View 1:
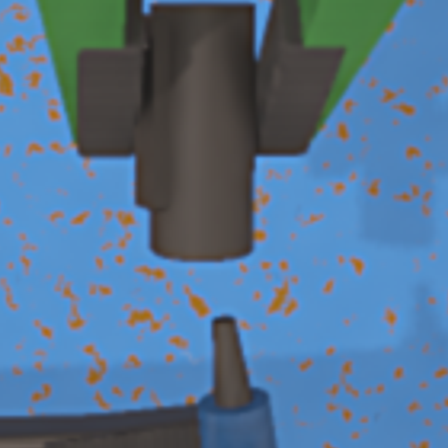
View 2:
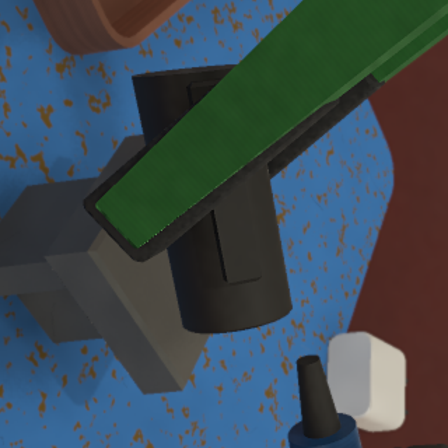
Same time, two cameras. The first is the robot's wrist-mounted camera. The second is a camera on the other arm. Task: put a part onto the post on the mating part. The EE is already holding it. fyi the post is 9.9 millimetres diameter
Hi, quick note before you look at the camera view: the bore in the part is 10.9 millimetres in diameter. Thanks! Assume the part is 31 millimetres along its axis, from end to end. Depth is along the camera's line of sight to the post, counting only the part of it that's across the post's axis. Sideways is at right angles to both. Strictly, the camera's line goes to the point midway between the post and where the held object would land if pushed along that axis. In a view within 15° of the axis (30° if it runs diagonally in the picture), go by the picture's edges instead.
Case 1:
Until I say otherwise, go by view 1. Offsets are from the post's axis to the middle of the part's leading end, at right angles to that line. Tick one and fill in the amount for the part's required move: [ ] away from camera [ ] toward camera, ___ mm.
Toward camera, 7 mm
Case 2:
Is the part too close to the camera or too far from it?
Too far
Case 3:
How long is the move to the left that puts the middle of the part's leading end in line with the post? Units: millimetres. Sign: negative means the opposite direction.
-2
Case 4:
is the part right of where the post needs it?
no
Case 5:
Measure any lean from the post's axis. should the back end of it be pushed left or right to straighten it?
left
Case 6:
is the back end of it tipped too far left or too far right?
right
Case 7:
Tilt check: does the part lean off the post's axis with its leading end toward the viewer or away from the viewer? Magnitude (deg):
toward, 2°
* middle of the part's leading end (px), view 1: (201, 250)
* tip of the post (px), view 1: (223, 319)
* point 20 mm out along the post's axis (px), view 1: (203, 159)
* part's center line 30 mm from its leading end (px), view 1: (202, 12)
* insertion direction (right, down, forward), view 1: [0.13, 0.98, 0.17]
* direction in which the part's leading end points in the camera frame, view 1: [0.00, 0.99, 0.14]
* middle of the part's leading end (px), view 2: (238, 317)
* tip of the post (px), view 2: (308, 359)
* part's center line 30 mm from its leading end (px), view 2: (193, 79)
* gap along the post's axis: 7 mm
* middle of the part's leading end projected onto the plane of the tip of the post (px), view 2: (249, 366)
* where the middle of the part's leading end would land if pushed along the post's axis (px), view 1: (208, 303)
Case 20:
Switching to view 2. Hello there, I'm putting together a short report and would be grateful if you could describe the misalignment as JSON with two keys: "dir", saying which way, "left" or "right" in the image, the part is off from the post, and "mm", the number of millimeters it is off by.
{"dir": "left", "mm": 7}
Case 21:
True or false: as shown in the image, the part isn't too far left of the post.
False
